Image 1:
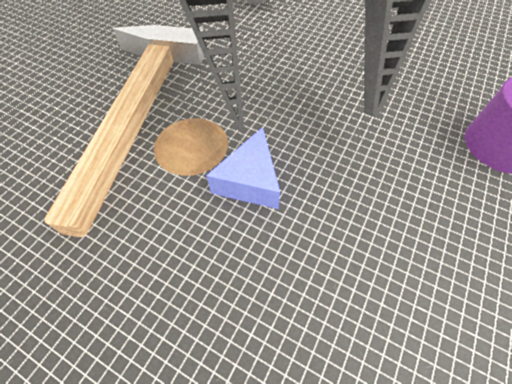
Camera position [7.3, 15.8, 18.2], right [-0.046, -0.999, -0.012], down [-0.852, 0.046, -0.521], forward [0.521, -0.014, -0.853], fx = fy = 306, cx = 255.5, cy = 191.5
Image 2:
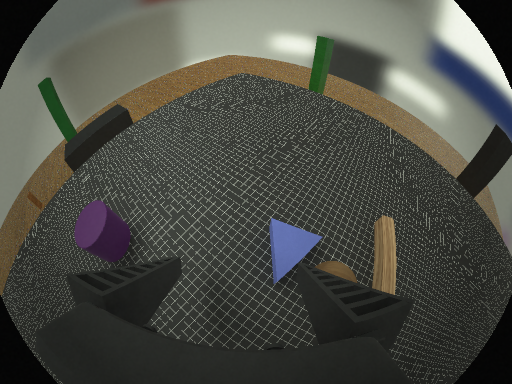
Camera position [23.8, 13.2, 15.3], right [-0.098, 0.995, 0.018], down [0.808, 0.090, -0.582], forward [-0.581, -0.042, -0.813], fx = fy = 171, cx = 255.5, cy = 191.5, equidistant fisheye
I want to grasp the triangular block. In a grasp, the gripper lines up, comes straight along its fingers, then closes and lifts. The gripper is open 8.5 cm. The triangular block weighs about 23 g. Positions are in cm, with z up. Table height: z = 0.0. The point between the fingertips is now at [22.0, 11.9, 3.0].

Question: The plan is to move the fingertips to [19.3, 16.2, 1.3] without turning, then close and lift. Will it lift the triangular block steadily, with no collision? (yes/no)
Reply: yes
